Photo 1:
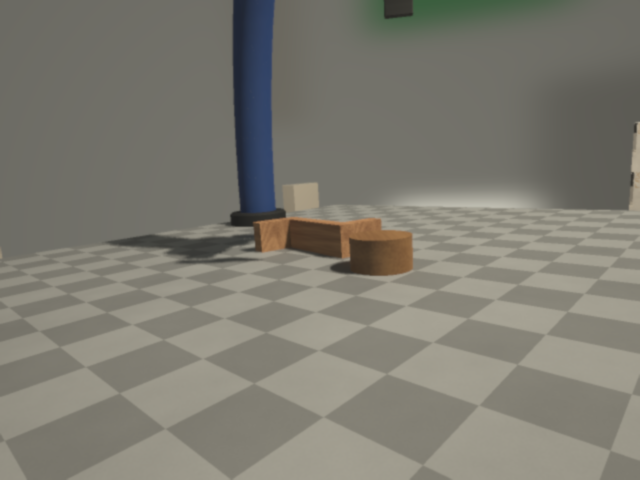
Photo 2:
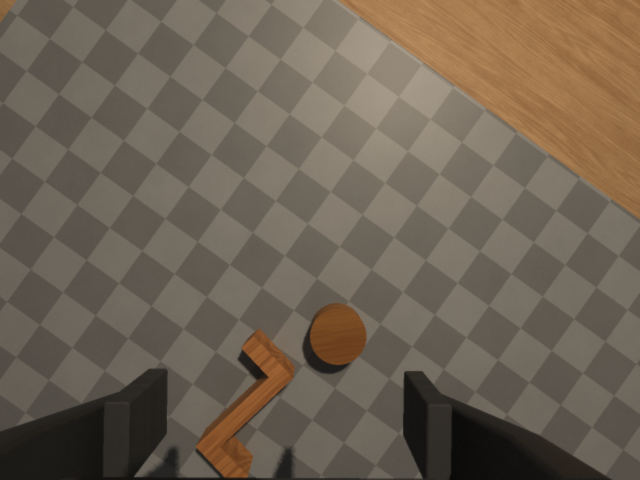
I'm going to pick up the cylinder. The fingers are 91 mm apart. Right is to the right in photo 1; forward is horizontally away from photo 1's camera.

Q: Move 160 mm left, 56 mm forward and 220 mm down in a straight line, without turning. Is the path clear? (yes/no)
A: no
